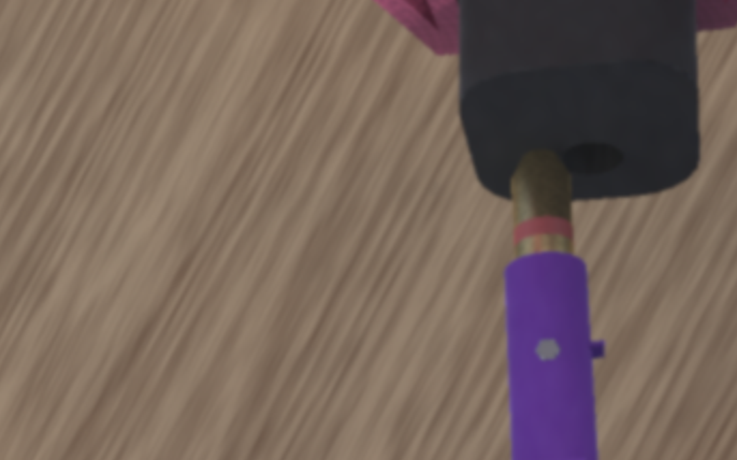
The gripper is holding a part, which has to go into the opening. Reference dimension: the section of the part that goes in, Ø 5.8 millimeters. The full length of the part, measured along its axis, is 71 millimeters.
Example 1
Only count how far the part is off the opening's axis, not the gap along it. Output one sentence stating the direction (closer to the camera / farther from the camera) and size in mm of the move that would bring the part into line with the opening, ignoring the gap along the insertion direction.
Move it 0.9 mm farther from the camera.

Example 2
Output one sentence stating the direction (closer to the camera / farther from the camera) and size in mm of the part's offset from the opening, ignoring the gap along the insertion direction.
The part is 0.9 mm closer to the camera.

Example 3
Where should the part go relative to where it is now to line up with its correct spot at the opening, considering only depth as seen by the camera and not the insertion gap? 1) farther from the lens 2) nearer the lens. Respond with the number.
1

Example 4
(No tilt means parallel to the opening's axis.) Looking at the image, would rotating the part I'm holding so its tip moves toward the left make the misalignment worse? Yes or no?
Yes

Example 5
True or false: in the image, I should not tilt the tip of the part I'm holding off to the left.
True

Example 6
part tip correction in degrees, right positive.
2

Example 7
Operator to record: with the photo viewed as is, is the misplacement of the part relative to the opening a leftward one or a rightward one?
Leftward
